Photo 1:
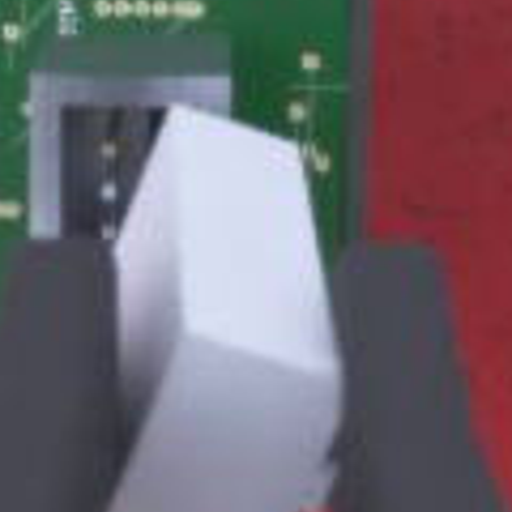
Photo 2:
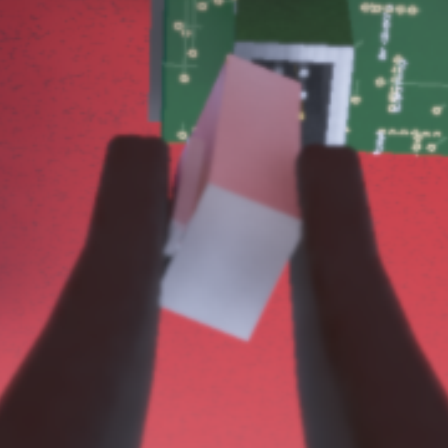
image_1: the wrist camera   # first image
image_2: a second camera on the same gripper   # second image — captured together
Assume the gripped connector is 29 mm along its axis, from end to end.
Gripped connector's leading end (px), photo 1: (204, 196)
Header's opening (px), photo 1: (128, 192)
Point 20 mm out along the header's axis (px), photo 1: (110, 300)
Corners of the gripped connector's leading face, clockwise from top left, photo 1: (173, 100), (297, 143), (235, 289), (113, 249)
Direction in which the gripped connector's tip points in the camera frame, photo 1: [-0.04, -0.32, 0.95]
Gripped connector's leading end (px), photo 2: (245, 109)
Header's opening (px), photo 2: (289, 105)
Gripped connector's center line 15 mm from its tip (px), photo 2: (237, 179)
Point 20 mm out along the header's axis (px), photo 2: (294, 232)
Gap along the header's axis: 1.0 mm
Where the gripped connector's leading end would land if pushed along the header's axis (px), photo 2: (245, 104)
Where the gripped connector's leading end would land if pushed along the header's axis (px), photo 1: (205, 192)

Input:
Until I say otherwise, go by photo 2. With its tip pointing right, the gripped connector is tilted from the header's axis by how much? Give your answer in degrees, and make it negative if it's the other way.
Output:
2

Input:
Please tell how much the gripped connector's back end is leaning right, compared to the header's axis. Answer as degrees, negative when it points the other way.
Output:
-2

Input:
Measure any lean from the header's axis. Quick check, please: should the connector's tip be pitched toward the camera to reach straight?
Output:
Yes

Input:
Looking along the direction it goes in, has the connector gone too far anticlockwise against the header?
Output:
No

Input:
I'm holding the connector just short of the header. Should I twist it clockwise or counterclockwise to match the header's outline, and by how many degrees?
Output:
Counterclockwise, 20 degrees.

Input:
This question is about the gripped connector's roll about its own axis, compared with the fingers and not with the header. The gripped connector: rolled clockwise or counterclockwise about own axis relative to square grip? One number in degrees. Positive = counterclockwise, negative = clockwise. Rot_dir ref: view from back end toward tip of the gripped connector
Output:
-20

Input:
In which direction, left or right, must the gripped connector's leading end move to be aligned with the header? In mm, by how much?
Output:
4.4 mm right

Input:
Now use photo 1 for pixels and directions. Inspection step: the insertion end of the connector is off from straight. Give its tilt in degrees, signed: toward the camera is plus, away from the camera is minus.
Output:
9°

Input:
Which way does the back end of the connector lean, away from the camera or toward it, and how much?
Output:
Away from the camera, 9 degrees.
